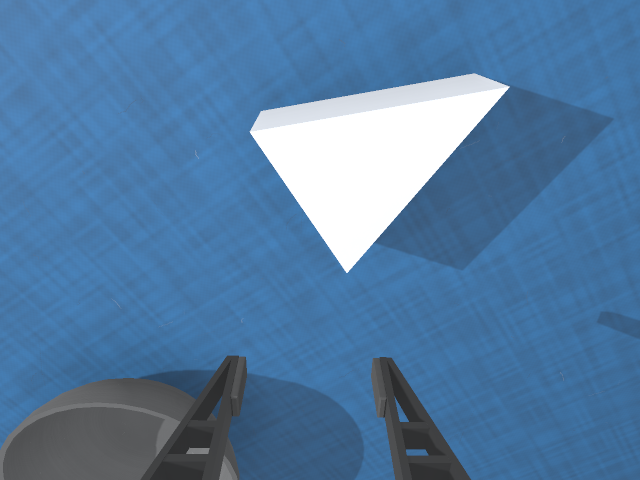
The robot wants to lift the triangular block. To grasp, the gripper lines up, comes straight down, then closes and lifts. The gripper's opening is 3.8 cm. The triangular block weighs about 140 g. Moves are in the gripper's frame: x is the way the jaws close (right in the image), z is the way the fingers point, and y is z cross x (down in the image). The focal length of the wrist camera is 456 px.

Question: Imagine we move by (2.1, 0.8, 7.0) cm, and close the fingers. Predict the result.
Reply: The fingers miss it, and close on air.

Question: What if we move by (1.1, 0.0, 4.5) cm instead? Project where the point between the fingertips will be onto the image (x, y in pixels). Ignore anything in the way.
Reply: (337, 287)

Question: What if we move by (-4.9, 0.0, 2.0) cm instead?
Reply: (166, 323)

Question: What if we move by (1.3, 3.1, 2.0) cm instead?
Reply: (344, 392)

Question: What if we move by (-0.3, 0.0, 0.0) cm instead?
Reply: (298, 366)
